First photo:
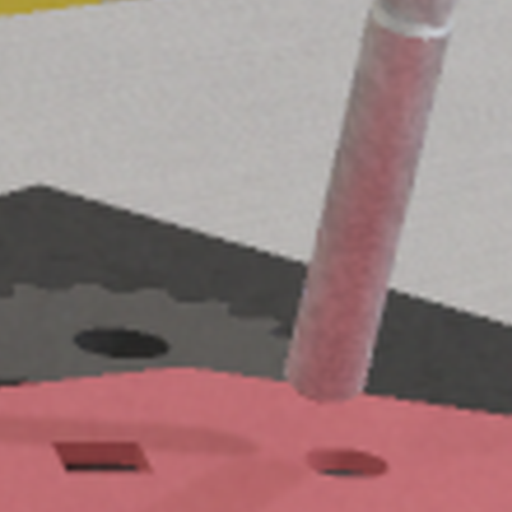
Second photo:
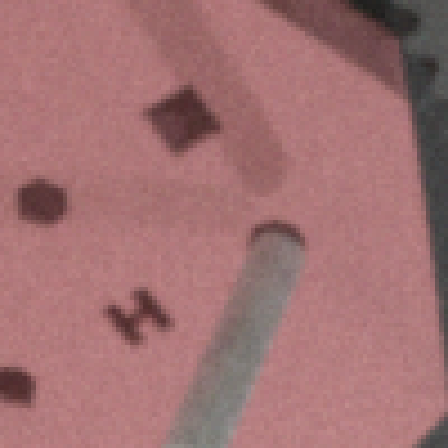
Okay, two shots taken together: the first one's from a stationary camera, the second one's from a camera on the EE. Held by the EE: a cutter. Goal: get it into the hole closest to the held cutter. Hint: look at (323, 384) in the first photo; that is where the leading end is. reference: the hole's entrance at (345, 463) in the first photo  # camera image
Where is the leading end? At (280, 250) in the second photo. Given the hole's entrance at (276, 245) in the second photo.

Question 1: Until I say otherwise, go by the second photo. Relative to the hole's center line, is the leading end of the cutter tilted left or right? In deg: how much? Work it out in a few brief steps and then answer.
Leading end at (280, 250)
30 mm back along its center line: (214, 401)
If it were straight, that would be at (276, 374)
The difference has a component of 61.5 px left
At about 8.14 px/mm, that's 61.5 / 8.14 = 7.6 mm
Its rear end leans asin(7.6 / 30) = 15° that way, so its leading end points right
So: Right, 15°

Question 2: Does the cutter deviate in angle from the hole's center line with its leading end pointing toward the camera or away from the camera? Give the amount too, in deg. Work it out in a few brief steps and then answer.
Leading end at (280, 250)
30 mm back along its center line: (214, 401)
If it were straight, that would be at (276, 374)
The difference has a component of 38.4 px away from the camera
At about 6.56 px/mm, that's 38.4 / 6.56 = 5.9 mm
Its rear end leans asin(5.9 / 30) = 11° that way, so its leading end points toward the camera
So: Toward, 11°

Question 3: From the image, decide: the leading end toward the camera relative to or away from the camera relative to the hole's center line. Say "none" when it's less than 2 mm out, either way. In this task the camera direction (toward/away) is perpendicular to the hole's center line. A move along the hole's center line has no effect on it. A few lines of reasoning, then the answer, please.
The second photo: leading end at (280, 250), hole at (276, 245)
The first photo: leading end at (323, 384), hole at (345, 463)
Let g be the gap along the axis, d the offset away from the second photo's camera, and s the offset to the right in the second photo
s ≈ 0.5 mm
In the second photo it looks 0.7 mm out along the axis: 0.5 g + 0.87 d = 0.7
In the first photo it looks 7.2 mm out along the axis: 0.95 g - 0.1 d + 0.3 s = 7.2
Solving: g = 7.1 mm, d = -3.3 mm
So: Toward
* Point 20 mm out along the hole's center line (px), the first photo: (368, 260)
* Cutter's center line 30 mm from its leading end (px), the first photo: (386, 119)
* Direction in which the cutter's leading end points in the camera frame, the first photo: [-0.20, 0.78, 0.60]
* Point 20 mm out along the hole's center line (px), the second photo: (274, 320)
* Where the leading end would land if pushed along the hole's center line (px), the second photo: (280, 226)
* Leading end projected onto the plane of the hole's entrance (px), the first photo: (315, 454)

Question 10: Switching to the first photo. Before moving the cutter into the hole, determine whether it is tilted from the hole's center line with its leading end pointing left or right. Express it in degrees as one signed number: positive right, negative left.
-6

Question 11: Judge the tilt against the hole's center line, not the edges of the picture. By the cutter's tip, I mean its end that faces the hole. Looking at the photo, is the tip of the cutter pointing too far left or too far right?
It's pointing too far left.
